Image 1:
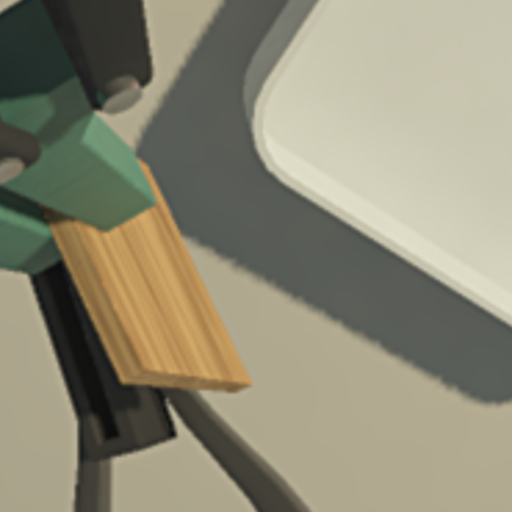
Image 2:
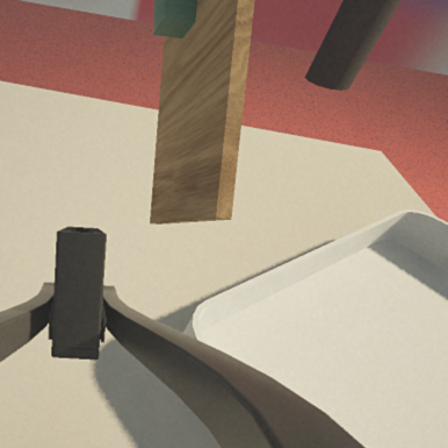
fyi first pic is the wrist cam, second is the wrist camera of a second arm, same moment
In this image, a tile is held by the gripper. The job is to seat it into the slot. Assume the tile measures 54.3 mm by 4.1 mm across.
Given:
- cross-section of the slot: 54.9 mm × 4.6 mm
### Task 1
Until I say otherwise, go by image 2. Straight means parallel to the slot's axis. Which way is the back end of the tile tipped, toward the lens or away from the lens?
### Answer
Away from the lens
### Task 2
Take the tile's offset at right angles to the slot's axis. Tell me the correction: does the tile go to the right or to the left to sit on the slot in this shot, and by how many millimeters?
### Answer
To the left, 31.1 millimeters
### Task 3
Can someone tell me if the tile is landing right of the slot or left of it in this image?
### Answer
It's landing right of it.
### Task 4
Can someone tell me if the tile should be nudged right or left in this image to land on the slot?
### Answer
It should be nudged left.
